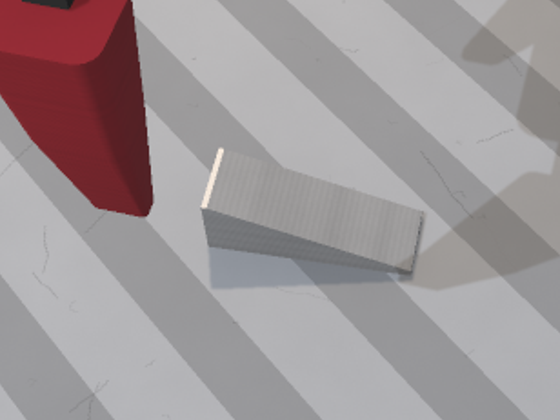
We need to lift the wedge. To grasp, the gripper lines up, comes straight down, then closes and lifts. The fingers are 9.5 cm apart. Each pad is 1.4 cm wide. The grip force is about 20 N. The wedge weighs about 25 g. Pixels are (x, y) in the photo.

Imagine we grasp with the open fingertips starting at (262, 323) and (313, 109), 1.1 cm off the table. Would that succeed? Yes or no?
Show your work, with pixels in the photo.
Way in: clear.
The fingers overlap it by 0.8 cm from their tips.
Width at the pads: 2.6 cm
Once gripped, the pads press on it head-on.
Weight: about 25 g
Center of mass: (288, 214), 0.0 cm horizontally from the middle of where it's gripped
The pads can hold that.
Answer: Yes
